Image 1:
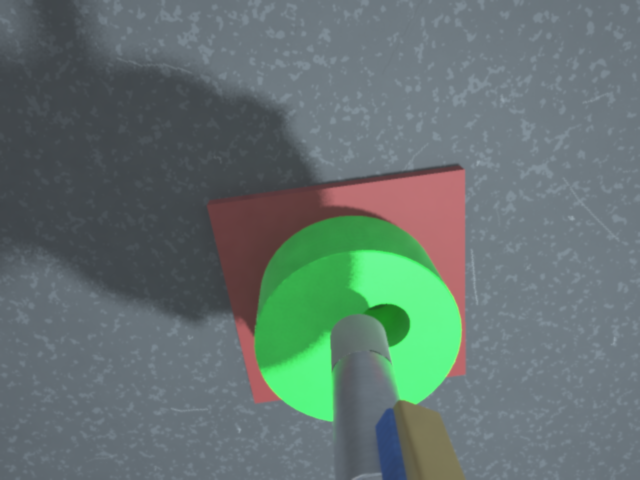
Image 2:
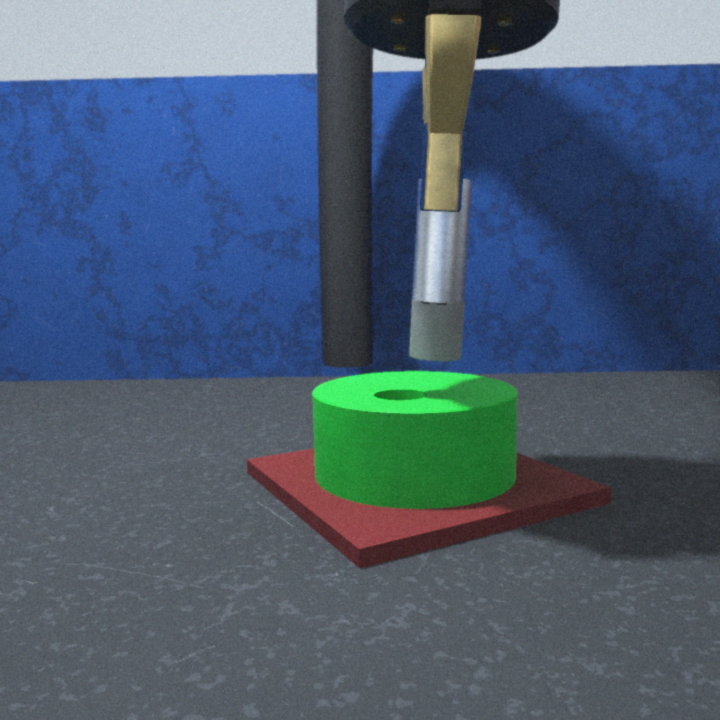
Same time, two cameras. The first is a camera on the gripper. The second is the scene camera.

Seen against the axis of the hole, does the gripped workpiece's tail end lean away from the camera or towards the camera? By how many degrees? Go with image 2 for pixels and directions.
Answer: 1 degree towards
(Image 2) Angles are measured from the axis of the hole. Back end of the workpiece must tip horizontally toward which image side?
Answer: Left
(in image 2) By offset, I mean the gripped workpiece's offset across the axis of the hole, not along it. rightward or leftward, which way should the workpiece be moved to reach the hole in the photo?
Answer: leftward
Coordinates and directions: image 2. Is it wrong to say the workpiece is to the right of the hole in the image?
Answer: No
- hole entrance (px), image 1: [383, 326]
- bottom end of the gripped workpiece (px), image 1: [357, 337]
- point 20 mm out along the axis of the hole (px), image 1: [393, 357]
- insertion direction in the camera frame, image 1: [-0.05, -0.40, 0.91]
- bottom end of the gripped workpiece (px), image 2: [435, 357]
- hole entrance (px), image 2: [400, 394]
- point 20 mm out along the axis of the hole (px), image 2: [399, 346]
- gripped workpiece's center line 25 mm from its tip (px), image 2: [438, 295]
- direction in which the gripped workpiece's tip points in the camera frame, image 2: [-0.04, 0.98, 0.17]
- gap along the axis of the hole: 15.5 mm
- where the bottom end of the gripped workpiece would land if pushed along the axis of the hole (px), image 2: [435, 394]
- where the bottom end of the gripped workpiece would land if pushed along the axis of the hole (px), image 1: [353, 315]
